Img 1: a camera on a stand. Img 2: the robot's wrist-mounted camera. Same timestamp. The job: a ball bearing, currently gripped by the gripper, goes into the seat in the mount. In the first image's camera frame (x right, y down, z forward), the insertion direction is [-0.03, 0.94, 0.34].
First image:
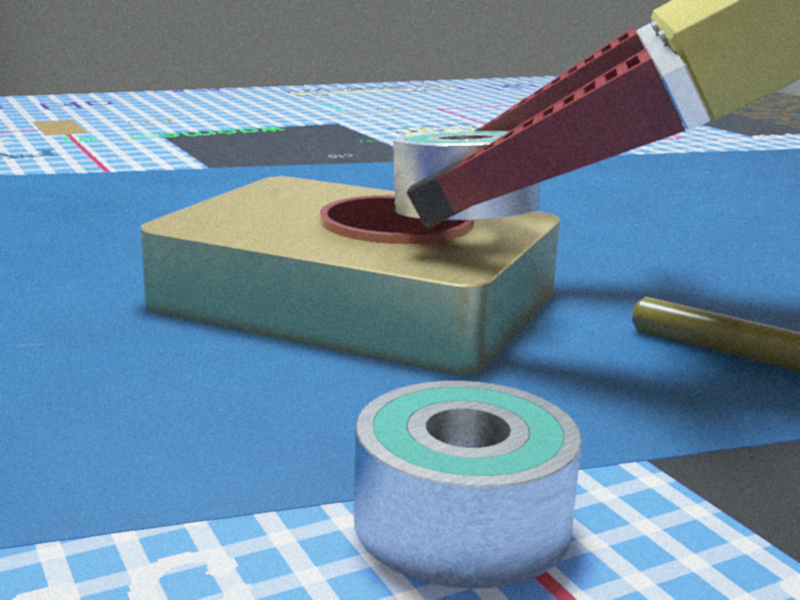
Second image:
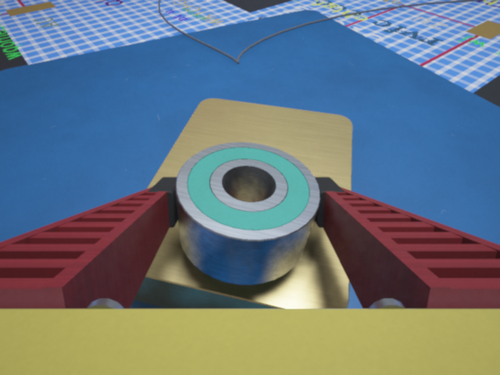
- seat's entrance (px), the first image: (396, 213)
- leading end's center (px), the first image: (467, 207)
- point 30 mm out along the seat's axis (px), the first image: (400, 122)
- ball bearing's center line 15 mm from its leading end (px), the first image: (466, 160)
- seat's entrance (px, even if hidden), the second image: (261, 190)
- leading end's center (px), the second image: (243, 228)
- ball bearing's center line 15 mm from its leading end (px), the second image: (246, 198)
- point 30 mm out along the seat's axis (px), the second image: (263, 134)
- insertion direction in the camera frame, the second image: [0.00, 0.68, 0.73]
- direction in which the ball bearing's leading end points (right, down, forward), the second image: [-0.09, 0.74, 0.67]
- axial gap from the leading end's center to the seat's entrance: 5.7 mm
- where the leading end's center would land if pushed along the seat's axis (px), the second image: (243, 236)
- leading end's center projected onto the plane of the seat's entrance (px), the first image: (466, 225)
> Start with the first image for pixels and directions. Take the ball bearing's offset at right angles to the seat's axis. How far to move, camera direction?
10.7 mm away from the camera.
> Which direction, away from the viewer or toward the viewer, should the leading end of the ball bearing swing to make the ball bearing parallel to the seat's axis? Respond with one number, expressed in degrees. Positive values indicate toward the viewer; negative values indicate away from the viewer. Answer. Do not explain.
-6
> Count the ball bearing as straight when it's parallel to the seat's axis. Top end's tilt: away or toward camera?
away
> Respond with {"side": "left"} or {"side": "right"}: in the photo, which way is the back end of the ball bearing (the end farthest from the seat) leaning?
{"side": "left"}
